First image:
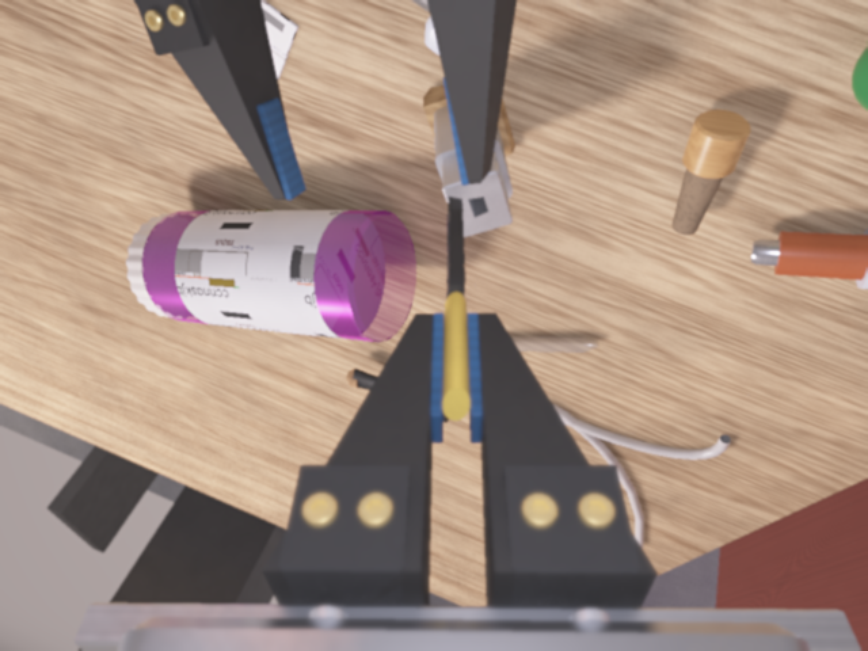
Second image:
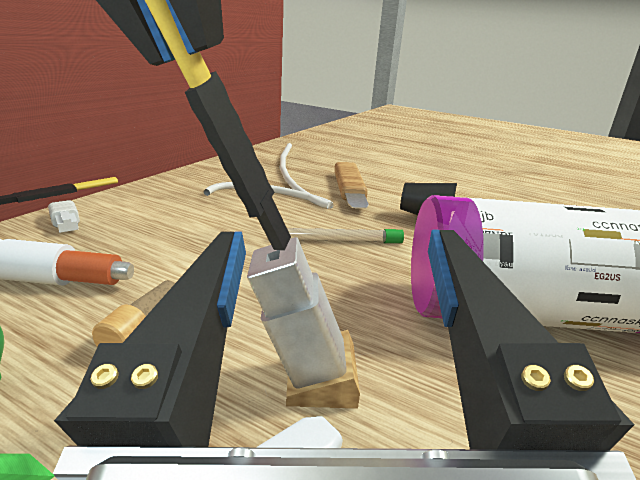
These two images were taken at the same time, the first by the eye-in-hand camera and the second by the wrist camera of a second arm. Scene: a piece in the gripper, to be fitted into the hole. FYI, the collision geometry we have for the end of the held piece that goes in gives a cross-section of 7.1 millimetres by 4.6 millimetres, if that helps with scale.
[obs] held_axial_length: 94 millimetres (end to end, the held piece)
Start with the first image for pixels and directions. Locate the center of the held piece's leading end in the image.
(454, 206)

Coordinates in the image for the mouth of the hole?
(478, 206)

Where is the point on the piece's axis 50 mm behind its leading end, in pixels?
(455, 286)

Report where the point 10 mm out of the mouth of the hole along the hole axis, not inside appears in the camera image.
(480, 223)

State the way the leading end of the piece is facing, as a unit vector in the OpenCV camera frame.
[0.03, -0.57, 0.82]

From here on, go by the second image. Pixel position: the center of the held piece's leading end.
(282, 244)

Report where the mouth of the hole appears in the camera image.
(273, 255)

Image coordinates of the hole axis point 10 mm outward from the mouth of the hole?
(263, 232)

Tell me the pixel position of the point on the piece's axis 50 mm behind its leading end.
(216, 113)

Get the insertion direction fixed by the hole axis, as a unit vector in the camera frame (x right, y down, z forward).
[0.32, 0.85, 0.42]

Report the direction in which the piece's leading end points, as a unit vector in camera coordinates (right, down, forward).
[0.33, 0.75, 0.57]

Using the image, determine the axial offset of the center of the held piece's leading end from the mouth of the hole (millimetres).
6 mm

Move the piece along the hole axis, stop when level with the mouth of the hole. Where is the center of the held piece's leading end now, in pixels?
(288, 259)

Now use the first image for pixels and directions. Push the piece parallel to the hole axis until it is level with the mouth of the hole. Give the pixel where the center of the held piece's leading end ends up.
(454, 195)

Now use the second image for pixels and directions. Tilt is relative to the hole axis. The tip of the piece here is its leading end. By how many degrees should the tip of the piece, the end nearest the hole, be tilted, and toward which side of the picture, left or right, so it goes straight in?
3° to the left

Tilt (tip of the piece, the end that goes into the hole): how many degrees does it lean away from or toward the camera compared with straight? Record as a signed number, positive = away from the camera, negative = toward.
10°

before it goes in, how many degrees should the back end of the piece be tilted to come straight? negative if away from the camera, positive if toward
-10°

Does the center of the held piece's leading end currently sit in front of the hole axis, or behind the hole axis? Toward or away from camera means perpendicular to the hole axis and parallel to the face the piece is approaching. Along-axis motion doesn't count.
In front

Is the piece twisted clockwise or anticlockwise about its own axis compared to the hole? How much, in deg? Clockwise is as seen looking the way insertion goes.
Clockwise, 21°

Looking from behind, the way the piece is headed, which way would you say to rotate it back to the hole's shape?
Counterclockwise.
